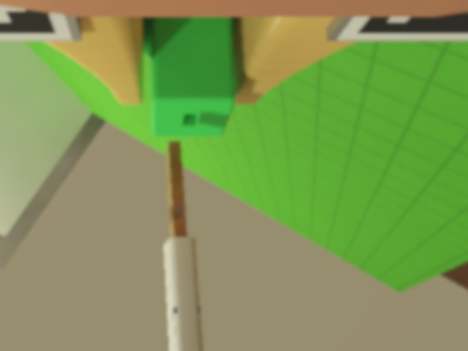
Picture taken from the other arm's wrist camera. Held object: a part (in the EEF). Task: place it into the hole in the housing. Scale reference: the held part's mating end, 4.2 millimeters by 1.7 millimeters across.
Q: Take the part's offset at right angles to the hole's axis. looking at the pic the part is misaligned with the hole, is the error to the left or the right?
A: to the left
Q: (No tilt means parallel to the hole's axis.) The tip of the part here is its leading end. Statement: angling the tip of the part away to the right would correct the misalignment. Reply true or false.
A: true
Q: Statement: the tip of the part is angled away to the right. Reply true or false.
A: false
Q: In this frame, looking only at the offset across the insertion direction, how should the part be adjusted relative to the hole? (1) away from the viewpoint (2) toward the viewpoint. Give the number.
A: 1
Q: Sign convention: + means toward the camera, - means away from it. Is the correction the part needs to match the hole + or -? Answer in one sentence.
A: The correction is -.
